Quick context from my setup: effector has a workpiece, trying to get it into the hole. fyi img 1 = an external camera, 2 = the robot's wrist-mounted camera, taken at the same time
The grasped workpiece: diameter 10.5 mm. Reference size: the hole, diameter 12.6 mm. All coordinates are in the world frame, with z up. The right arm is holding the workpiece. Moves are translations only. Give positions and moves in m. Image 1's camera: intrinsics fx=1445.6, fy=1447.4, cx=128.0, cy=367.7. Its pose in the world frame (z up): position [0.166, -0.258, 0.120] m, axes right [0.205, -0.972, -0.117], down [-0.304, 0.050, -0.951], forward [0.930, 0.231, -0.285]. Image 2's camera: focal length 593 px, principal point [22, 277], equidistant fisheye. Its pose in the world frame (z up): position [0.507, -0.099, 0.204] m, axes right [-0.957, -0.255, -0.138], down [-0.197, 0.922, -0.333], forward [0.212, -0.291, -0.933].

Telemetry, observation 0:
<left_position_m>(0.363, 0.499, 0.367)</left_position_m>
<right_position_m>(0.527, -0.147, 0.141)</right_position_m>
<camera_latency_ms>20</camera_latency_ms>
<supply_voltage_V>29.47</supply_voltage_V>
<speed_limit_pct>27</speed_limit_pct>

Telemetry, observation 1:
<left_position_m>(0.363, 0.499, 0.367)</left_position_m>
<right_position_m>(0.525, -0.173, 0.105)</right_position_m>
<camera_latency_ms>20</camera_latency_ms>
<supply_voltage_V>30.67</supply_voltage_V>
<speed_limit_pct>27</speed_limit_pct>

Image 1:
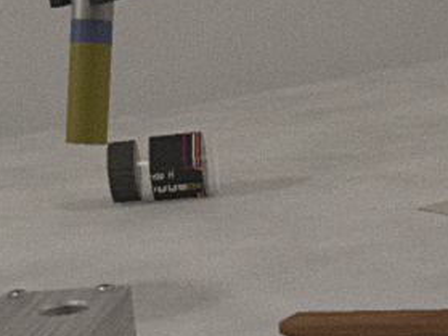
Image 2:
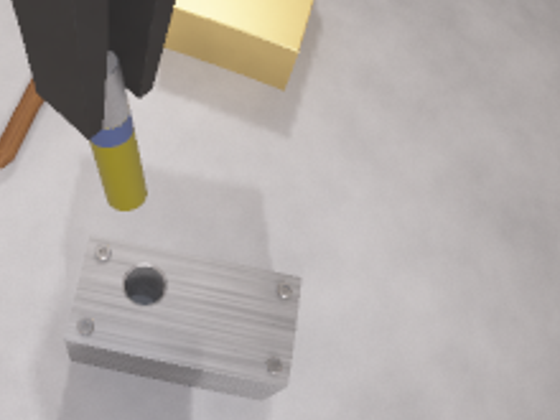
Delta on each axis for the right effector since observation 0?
(-0.002, -0.026, -0.036)

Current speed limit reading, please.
27%

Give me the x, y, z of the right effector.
(0.525, -0.173, 0.105)
